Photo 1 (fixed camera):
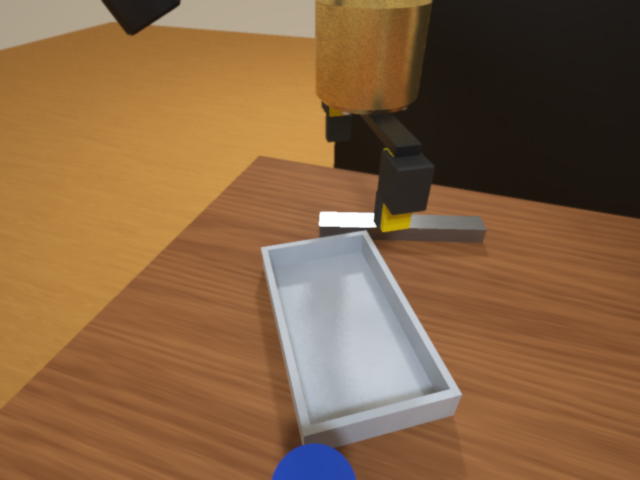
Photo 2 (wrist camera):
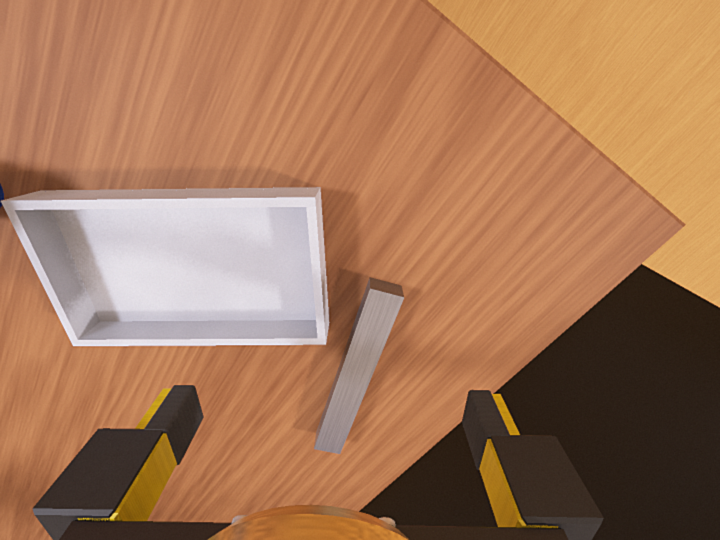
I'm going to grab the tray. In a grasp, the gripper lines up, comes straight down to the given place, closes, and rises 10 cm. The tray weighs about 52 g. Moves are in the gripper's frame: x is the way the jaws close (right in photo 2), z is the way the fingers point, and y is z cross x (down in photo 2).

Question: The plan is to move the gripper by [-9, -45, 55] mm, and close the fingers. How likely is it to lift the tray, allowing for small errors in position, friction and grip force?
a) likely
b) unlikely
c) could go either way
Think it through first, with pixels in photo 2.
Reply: Open fingertips: [212, 244] and [428, 248]
Their height above the table: 8 mm
Way in: clear.
The fingers overlap it by 12 mm from their tips.
Width at the pads: 3 mm
Once gripped, the pads press on it head-on.
Weight: about 52 g
Center of mass: [193, 267], 66 mm horizontally from the middle of where it's gripped
The pads can hold that.
Answer: a

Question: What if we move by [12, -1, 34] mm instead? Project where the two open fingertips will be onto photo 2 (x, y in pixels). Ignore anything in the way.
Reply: [254, 345] and [468, 348]

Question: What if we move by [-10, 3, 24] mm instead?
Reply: [203, 364] and [427, 368]
